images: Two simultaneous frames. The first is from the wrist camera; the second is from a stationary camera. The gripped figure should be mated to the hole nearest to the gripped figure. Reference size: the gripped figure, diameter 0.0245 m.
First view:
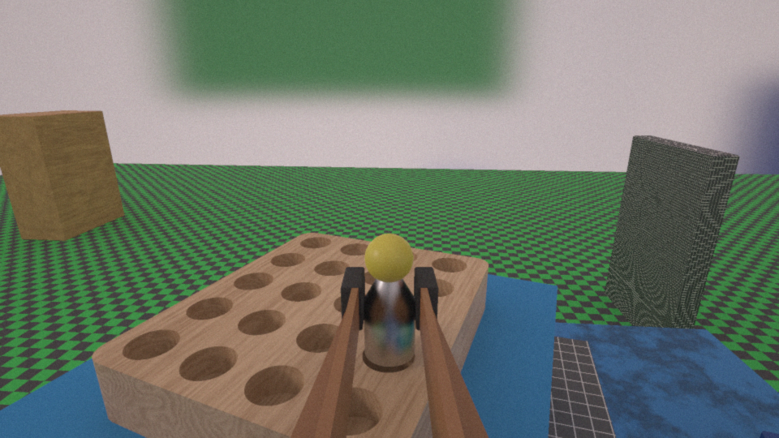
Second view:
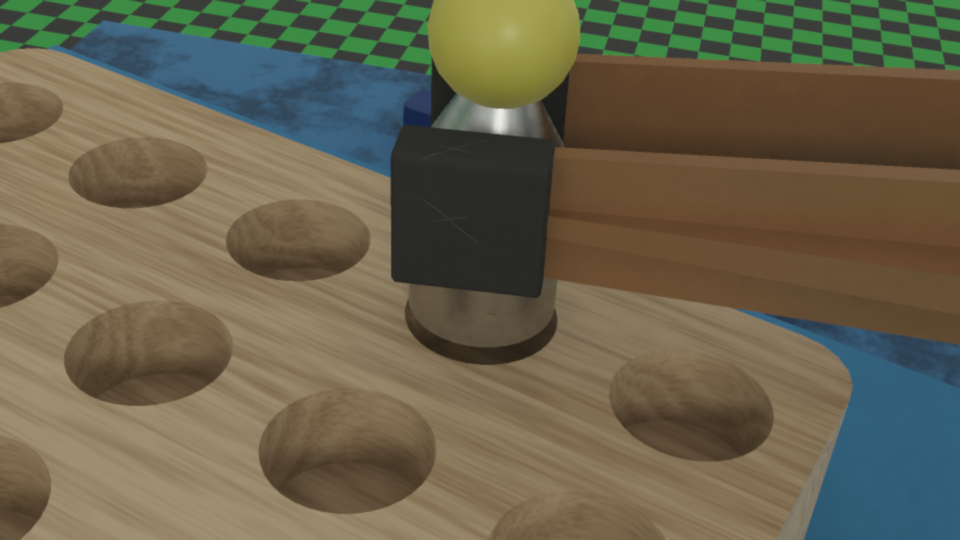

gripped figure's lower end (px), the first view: (389, 351)
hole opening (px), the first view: (388, 355)
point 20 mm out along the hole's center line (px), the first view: (388, 319)
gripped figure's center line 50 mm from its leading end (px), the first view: (389, 257)
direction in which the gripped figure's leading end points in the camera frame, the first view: [0.01, 0.95, 0.31]
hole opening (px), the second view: (481, 314)
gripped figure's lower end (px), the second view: (481, 302)
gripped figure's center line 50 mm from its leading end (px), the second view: (504, 29)
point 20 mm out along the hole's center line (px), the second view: (489, 216)
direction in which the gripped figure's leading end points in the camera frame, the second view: [-0.07, 0.80, 0.59]
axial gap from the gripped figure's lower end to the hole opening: 2.2 mm
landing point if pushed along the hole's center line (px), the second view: (480, 312)
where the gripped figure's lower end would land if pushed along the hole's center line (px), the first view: (389, 354)

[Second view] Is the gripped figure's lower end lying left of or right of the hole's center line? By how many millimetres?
left, 0.2 mm

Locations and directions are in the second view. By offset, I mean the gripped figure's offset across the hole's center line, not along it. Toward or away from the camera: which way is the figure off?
Away from the camera

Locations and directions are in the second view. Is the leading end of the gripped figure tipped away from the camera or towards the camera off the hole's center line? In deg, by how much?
0°

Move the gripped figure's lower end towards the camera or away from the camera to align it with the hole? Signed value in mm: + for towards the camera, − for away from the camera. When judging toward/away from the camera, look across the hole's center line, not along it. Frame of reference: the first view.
0.2
